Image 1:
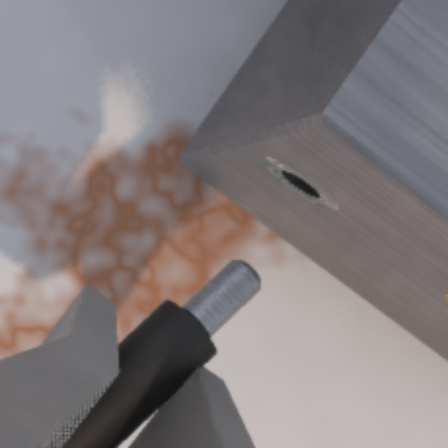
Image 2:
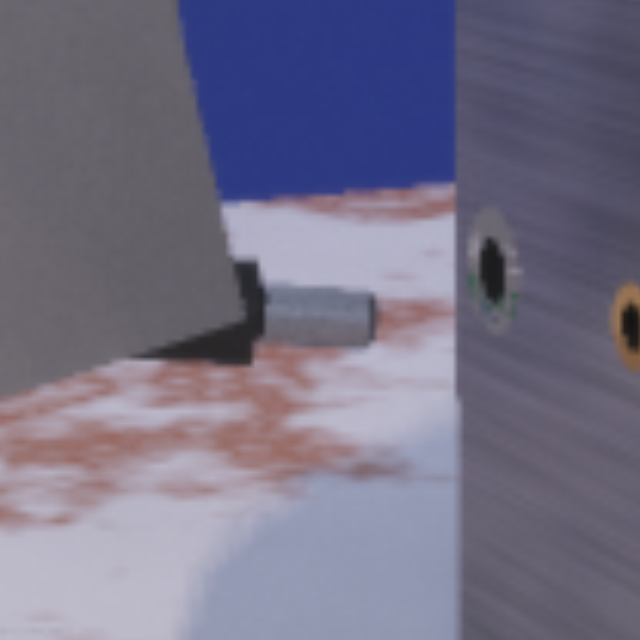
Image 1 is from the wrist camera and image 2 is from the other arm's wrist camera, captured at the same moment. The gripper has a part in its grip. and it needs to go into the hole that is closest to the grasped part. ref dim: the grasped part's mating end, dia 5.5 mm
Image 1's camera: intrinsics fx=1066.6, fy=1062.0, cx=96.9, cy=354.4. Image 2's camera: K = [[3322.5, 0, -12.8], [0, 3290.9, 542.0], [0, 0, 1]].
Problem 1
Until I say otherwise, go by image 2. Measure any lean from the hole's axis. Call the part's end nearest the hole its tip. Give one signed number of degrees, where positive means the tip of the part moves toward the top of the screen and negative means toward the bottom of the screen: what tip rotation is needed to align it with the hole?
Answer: 9.2
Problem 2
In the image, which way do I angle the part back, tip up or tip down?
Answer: Tip up
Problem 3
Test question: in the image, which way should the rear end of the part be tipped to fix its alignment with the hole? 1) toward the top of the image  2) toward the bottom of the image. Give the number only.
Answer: 2
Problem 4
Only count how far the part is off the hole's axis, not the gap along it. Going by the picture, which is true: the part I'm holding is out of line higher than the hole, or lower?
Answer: lower
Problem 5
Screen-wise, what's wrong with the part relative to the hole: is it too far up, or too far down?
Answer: It's too far down on the screen.
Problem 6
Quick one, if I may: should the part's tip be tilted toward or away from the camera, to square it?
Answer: Away
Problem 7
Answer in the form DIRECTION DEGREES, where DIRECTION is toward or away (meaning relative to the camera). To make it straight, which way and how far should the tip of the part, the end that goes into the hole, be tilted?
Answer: away 11.7
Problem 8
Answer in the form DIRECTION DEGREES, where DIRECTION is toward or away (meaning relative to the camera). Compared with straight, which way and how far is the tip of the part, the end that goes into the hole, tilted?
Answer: toward 11.7
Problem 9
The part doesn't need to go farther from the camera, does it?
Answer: Yes, it does.
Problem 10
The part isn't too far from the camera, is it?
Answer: No, it isn't.
